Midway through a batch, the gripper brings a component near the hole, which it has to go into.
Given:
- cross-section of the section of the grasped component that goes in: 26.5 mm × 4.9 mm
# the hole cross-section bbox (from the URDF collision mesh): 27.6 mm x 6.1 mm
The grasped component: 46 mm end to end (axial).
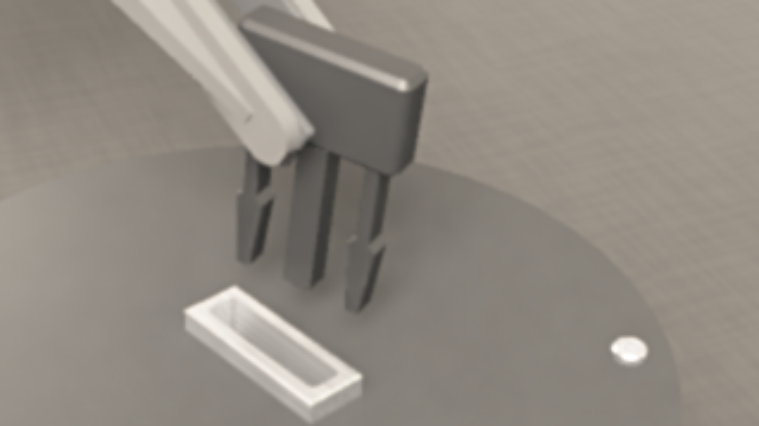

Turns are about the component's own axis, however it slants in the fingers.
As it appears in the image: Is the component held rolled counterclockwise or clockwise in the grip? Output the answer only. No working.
Counterclockwise
